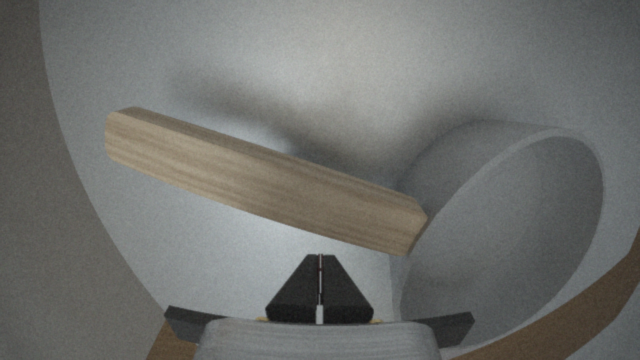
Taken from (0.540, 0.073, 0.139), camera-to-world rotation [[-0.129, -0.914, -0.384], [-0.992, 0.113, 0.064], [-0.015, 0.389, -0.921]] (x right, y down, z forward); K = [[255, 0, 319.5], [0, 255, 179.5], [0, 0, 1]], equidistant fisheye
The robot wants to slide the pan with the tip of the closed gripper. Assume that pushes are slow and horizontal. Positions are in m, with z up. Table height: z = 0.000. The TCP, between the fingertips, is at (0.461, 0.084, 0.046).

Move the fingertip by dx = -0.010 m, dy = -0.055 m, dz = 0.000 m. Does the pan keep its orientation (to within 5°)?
Yes

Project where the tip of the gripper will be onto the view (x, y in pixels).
(431, 259)
